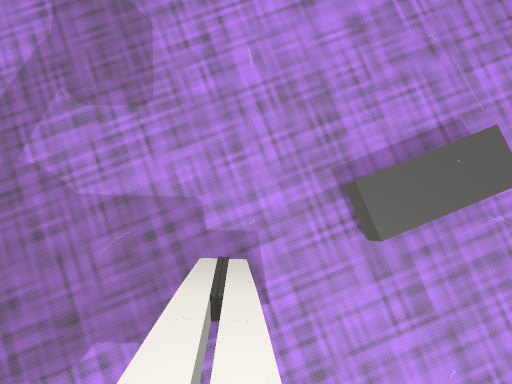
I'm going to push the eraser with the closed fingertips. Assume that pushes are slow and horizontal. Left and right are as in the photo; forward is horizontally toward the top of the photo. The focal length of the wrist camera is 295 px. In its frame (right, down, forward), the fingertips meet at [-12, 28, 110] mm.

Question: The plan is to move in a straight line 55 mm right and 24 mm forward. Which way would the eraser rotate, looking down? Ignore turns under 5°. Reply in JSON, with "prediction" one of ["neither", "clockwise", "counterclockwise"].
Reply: {"prediction": "neither"}

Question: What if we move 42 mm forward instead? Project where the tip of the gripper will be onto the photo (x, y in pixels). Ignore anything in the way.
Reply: [225, 158]
